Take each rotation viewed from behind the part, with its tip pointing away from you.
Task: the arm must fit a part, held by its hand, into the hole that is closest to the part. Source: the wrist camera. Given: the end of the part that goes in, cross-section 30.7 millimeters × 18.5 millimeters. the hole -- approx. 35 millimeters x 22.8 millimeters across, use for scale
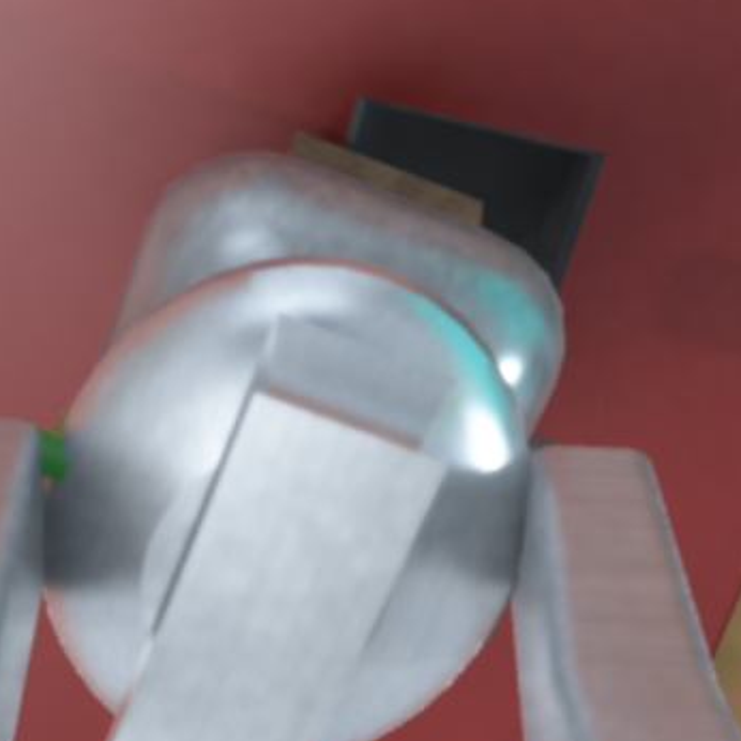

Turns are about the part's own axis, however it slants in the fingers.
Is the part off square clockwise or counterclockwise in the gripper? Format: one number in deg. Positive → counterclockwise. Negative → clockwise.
-17

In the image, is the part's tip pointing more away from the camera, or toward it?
away
